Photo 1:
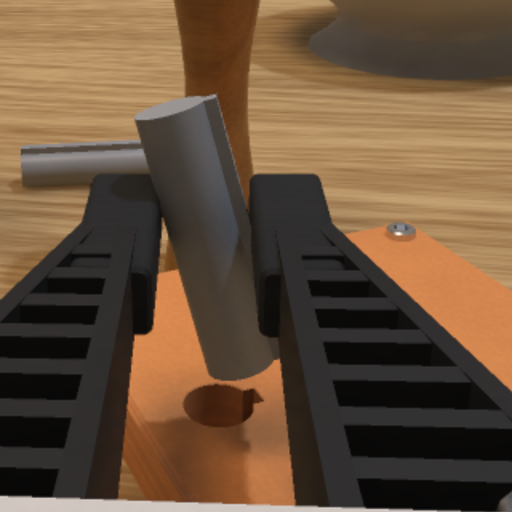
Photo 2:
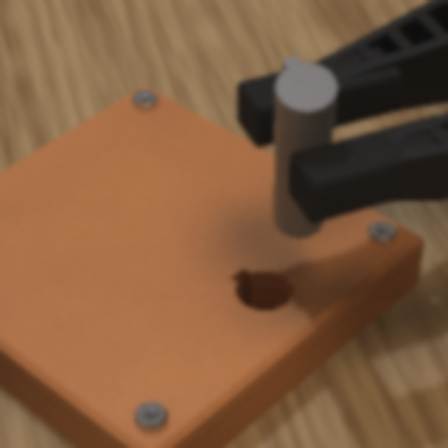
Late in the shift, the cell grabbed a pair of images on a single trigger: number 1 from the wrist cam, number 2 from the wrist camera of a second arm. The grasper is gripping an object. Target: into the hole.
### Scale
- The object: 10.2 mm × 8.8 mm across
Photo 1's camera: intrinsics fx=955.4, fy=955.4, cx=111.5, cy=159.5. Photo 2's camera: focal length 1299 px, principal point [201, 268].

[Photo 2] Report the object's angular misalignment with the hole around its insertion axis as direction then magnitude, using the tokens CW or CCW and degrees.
CW 25
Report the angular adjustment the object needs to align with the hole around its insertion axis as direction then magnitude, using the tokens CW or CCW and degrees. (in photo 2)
CCW 25
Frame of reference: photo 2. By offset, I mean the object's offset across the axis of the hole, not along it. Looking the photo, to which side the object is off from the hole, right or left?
Right
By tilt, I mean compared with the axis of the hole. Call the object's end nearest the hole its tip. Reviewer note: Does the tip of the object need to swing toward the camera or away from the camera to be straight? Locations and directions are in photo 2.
The tip needs to swing 17° toward the camera.
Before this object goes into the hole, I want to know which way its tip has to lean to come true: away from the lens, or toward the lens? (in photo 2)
Toward the lens
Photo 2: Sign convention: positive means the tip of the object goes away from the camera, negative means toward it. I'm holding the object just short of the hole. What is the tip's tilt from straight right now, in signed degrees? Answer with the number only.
17
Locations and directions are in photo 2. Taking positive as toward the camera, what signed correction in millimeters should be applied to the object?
+5.6 mm
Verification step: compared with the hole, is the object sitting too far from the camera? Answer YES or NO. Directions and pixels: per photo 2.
YES
